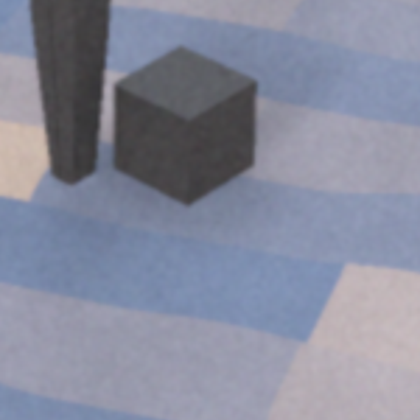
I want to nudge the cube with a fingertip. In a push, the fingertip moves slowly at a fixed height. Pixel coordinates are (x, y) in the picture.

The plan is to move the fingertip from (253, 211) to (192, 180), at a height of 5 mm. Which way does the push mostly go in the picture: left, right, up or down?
left

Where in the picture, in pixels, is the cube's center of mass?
(184, 124)

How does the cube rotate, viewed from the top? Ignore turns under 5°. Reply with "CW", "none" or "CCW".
CW
